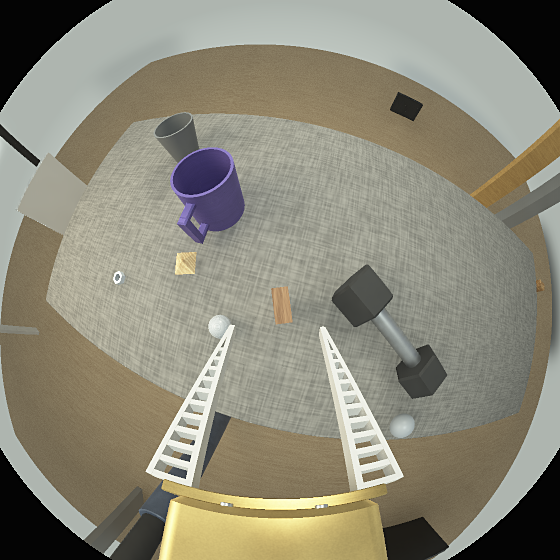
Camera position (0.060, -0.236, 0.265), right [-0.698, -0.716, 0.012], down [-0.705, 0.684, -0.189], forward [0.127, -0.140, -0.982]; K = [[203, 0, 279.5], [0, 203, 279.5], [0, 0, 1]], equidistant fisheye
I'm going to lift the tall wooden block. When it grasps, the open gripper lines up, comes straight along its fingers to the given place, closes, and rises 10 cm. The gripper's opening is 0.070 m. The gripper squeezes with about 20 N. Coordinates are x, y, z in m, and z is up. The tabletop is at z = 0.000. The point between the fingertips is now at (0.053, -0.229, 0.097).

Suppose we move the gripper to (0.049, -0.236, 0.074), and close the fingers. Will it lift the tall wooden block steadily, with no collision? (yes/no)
no
